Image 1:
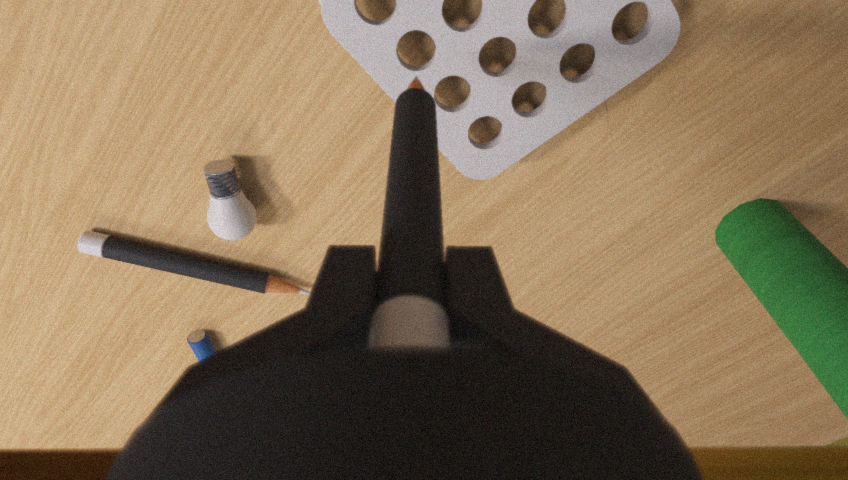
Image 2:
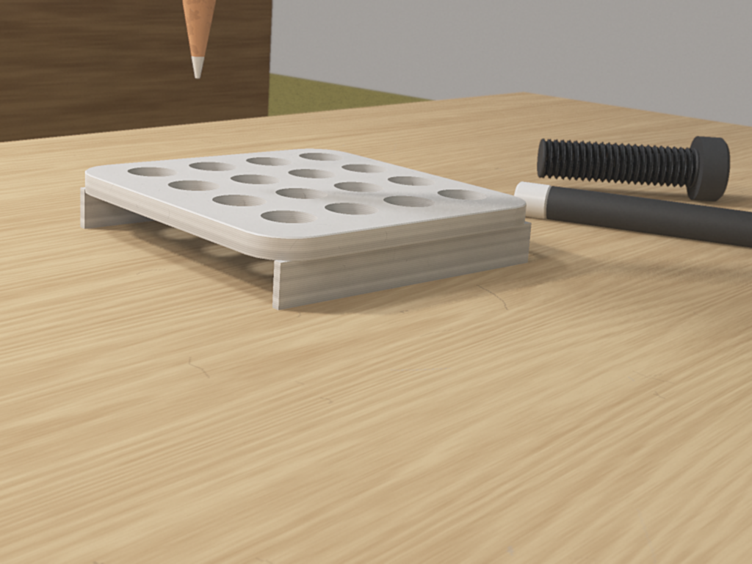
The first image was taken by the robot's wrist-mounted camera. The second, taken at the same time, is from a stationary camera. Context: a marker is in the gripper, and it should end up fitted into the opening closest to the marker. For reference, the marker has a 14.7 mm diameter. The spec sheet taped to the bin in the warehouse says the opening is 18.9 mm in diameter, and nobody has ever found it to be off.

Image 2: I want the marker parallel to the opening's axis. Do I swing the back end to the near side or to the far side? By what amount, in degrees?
0 degrees

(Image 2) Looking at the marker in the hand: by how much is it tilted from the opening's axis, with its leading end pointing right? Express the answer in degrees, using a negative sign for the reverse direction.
0

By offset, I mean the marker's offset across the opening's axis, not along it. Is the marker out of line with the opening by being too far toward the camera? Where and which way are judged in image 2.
No

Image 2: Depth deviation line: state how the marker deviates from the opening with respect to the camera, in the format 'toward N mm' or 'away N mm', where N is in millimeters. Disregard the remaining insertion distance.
away 1.2 mm
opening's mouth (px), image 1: (416, 51)
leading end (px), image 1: (416, 78)
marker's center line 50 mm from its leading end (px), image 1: (414, 132)
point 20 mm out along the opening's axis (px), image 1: (416, 65)
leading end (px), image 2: (197, 77)
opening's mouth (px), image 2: (194, 185)
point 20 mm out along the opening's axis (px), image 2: (195, 130)
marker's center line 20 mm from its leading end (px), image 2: (198, 20)
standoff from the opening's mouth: 38.5 mm
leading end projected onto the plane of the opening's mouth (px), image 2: (194, 184)
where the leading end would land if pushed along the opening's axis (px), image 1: (416, 48)
